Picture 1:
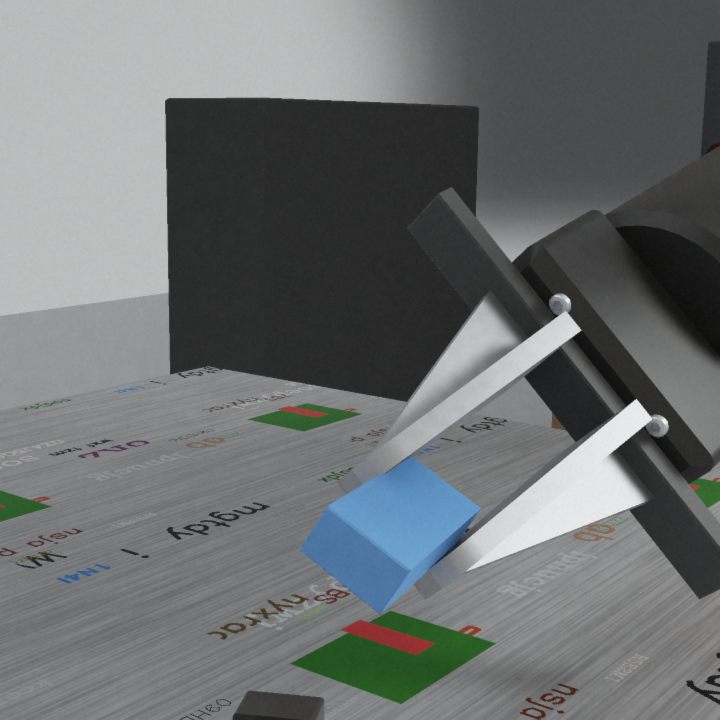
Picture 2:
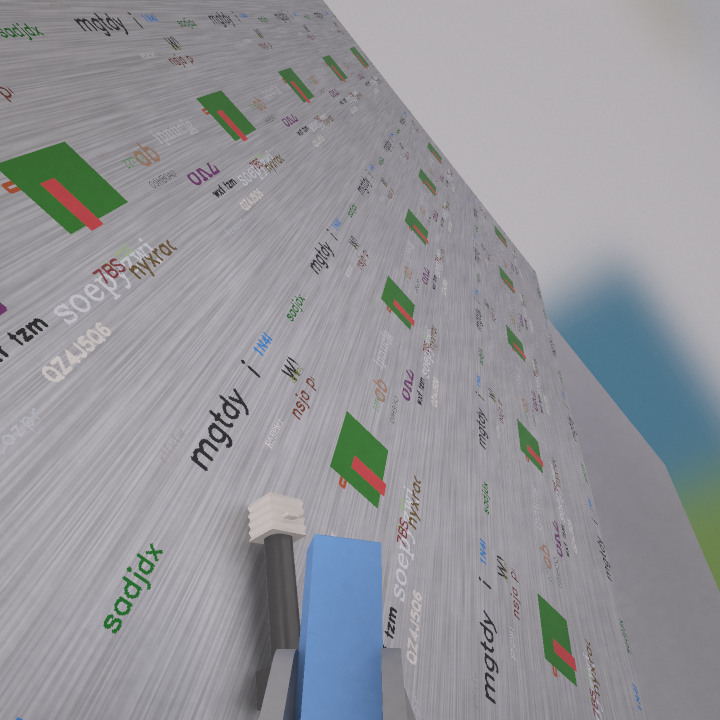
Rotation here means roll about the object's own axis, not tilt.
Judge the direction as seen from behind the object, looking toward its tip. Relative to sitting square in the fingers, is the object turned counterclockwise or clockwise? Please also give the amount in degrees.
clockwise, 17°
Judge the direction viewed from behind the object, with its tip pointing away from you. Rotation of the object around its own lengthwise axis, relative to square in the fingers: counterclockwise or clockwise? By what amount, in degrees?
clockwise, 17°
